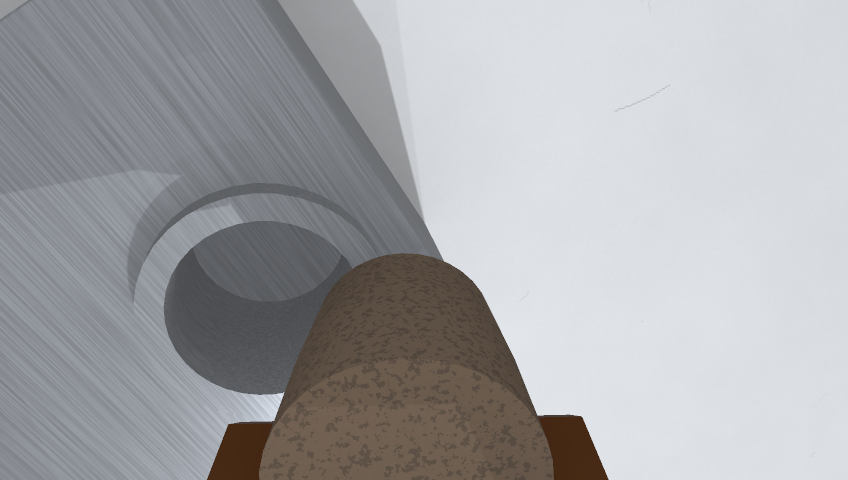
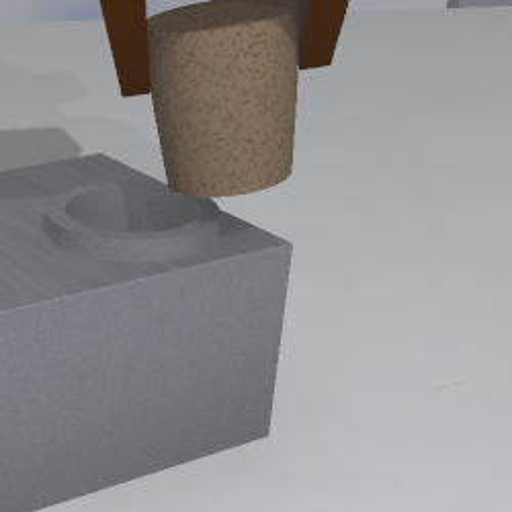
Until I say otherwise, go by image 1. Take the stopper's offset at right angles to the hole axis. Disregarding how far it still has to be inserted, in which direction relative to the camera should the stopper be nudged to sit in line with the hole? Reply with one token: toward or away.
toward

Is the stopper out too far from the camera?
Yes

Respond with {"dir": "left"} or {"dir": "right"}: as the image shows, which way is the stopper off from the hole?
{"dir": "right"}

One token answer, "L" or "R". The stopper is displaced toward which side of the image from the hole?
R

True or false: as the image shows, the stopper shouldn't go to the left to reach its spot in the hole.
False

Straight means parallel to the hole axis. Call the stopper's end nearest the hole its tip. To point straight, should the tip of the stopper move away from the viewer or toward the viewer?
toward

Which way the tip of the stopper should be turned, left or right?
It should be turned to the left.

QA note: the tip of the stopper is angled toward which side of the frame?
Right
